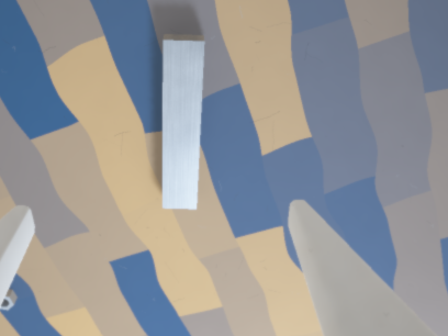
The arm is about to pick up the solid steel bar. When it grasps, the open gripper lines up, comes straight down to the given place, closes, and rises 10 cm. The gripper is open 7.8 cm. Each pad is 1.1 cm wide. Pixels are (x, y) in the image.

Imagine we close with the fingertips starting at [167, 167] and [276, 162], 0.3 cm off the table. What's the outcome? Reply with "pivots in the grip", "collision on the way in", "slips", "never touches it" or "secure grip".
collision on the way in
